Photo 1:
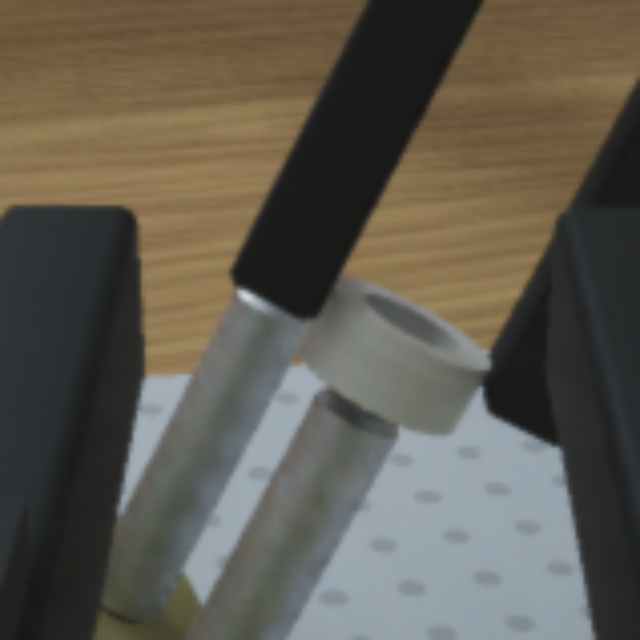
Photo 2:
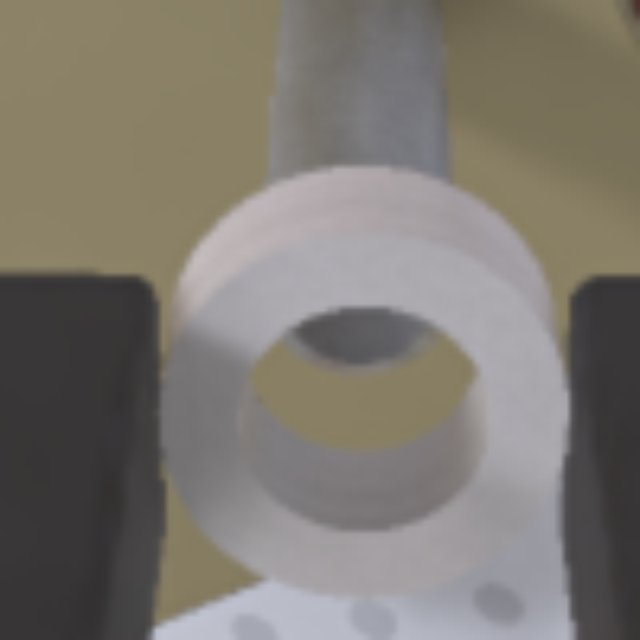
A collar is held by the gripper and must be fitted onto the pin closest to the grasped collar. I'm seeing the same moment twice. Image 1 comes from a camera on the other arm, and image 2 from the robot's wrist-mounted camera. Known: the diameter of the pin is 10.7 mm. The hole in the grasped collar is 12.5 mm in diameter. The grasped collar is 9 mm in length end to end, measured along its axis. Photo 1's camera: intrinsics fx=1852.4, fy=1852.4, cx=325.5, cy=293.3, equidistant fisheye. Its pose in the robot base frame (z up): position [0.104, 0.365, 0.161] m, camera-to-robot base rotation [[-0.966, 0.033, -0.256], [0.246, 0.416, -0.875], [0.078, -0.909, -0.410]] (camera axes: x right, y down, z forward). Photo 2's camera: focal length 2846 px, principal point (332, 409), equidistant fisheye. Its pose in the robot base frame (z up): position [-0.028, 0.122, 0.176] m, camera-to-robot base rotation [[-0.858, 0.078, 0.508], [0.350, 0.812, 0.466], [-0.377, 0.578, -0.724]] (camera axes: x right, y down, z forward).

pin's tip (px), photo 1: (363, 404)
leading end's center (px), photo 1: (375, 389)
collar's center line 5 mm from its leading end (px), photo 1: (396, 351)
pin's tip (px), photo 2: (358, 294)
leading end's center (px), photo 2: (361, 344)
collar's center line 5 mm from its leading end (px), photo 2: (363, 387)
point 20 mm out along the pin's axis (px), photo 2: (357, 477)
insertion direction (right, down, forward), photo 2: [0.01, -0.46, 0.89]
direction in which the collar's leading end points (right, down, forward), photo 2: [-0.01, -0.45, 0.89]
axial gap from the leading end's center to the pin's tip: 3 mm
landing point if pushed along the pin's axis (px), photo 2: (361, 322)
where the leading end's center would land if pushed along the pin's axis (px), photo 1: (364, 409)

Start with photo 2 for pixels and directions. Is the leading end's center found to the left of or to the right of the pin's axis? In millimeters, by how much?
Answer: 0 mm

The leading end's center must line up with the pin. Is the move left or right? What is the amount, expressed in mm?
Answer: 0 mm

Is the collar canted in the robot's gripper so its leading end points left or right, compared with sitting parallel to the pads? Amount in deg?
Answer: left, 1 deg

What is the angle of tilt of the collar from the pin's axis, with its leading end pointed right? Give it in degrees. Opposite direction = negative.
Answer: -1
